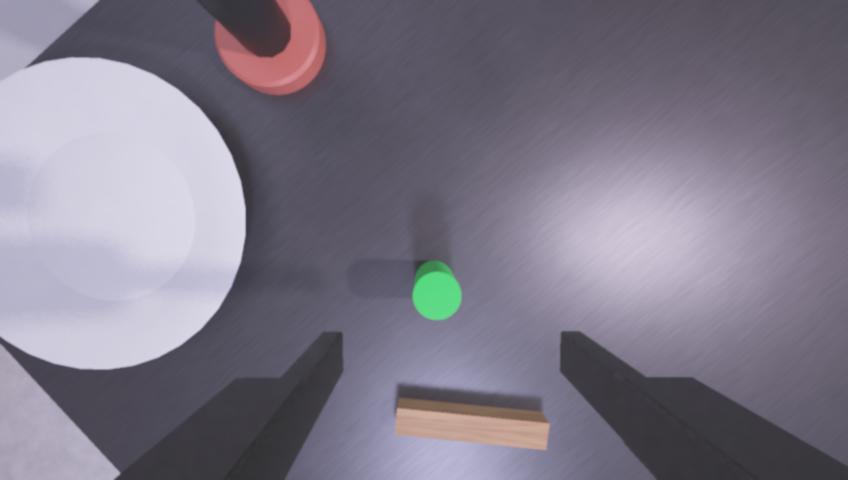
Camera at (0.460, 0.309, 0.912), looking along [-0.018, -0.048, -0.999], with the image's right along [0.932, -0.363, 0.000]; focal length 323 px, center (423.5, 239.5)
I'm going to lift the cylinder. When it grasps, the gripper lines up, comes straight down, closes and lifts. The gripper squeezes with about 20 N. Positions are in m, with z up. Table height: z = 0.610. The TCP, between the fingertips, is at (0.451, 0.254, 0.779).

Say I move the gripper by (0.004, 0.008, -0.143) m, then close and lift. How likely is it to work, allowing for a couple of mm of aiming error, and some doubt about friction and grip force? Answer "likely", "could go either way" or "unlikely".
likely

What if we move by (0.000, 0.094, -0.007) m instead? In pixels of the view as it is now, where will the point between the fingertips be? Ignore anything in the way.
(371, 145)
